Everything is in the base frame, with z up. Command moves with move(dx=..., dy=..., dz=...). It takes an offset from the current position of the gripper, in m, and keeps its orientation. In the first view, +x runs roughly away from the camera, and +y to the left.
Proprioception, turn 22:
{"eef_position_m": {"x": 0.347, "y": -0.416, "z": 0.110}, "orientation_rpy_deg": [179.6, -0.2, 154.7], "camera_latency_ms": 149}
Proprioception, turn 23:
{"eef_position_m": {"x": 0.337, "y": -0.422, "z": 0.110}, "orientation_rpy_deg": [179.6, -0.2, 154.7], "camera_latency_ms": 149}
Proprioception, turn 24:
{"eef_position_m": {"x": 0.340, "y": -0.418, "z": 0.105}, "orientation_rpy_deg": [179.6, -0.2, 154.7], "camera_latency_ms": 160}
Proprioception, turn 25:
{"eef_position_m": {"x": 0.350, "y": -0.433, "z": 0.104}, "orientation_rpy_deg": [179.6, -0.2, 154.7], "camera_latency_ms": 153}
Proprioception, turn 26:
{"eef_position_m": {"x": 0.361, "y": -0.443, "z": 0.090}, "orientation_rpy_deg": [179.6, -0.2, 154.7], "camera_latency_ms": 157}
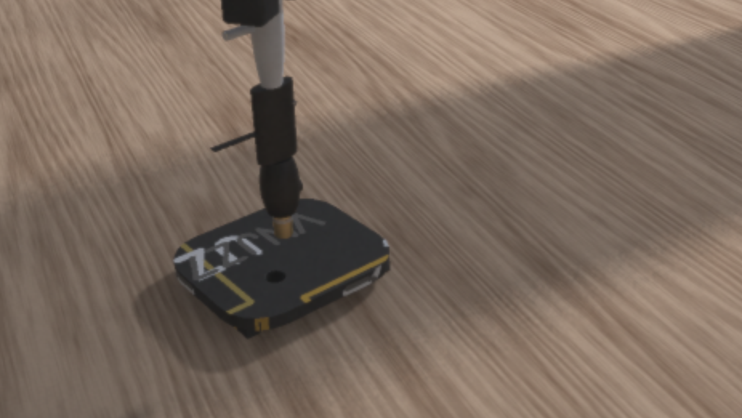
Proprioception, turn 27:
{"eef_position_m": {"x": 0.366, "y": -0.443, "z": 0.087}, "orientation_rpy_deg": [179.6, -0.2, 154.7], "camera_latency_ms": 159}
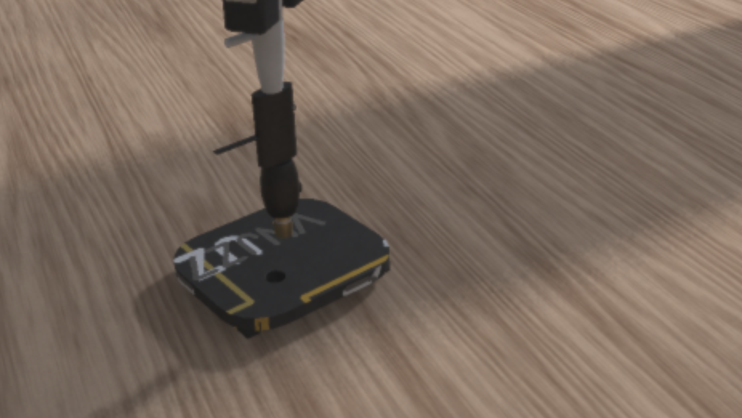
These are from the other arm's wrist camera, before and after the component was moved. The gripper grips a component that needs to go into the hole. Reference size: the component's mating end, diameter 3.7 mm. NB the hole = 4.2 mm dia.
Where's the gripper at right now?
{"x": 0.366, "y": -0.443, "z": 0.087}

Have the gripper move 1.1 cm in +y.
move(dx=0.000, dy=0.011, dz=0.000)

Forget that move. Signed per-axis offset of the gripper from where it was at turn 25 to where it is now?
{"x": 0.016, "y": -0.010, "z": -0.017}
